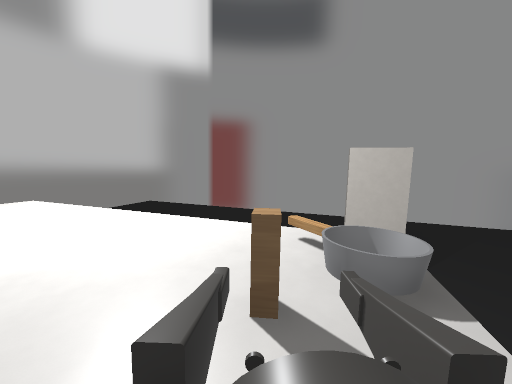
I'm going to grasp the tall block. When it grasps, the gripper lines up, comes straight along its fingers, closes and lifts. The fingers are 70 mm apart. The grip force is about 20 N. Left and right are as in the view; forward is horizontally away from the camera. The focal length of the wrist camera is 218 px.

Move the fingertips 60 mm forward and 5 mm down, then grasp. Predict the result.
It's held firmly, and lifts cleanly.

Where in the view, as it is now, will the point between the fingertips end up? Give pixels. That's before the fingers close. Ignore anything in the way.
[275, 252]

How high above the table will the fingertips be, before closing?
55 mm

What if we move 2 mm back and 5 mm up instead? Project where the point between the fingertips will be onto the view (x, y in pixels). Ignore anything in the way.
[285, 276]

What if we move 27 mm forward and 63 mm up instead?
[282, 180]

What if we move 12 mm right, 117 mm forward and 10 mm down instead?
[281, 238]

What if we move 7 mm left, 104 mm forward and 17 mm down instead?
[265, 248]

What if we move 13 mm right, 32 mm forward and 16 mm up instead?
[296, 240]

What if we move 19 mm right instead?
[314, 282]

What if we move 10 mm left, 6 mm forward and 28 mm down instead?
[266, 315]

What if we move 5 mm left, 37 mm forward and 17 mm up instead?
[272, 236]
